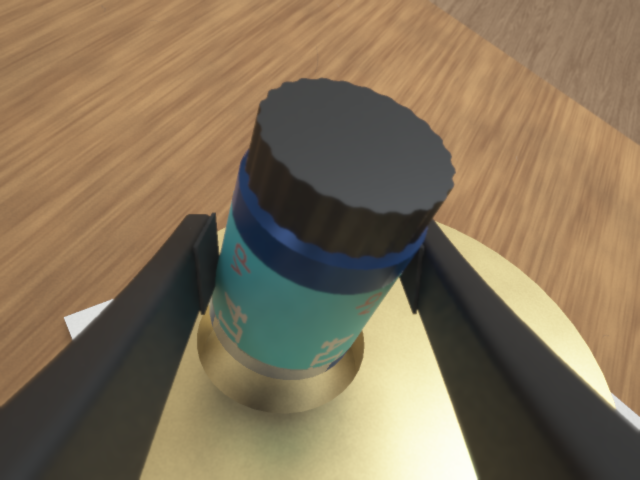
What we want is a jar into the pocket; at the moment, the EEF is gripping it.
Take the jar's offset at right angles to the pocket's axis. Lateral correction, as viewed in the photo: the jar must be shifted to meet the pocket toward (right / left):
Right
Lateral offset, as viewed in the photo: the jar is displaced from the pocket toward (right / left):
Left
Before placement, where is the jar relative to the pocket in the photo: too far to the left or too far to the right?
It's too far to the left.
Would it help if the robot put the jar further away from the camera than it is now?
Yes
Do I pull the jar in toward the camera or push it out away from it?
Push it out away from the camera, 2 mm.
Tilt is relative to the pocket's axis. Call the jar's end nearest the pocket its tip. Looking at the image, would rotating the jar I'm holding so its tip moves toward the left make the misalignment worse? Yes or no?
Yes
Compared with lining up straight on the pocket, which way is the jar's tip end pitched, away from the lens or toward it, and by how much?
Away from the lens, 5°
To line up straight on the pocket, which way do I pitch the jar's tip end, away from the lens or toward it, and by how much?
Toward the lens, 5°
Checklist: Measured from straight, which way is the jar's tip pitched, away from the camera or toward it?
The tip is pitched 5° away from the camera.
